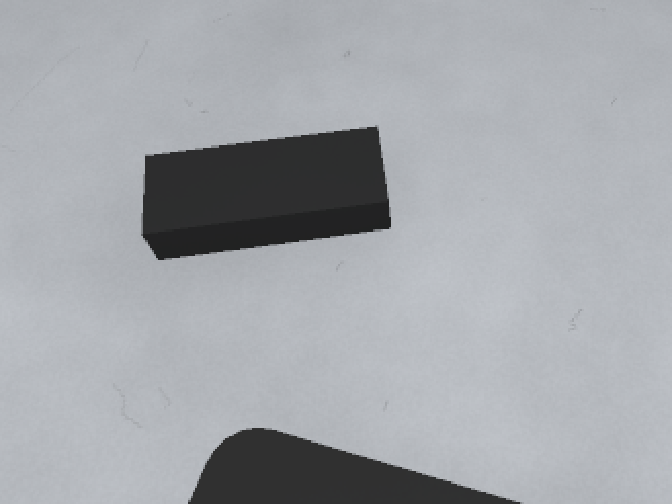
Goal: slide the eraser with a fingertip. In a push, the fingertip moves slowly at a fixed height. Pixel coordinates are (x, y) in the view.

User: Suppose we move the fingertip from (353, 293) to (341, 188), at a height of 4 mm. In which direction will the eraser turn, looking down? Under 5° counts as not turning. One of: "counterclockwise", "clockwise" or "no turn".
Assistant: counterclockwise
